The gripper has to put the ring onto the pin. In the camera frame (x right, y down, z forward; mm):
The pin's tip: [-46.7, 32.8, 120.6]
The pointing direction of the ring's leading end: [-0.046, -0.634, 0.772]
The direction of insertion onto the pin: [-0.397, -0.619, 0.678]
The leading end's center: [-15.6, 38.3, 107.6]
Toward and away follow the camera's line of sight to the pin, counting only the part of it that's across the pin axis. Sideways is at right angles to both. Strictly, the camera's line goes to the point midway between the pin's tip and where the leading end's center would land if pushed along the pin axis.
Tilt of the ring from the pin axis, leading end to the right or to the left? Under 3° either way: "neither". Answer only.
Right
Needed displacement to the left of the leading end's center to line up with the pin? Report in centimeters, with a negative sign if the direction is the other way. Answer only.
+2.30
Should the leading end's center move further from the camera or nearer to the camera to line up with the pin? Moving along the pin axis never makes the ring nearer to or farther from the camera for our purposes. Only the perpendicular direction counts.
Further
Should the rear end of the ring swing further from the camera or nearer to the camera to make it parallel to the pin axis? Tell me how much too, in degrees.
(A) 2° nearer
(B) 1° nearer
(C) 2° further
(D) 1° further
C
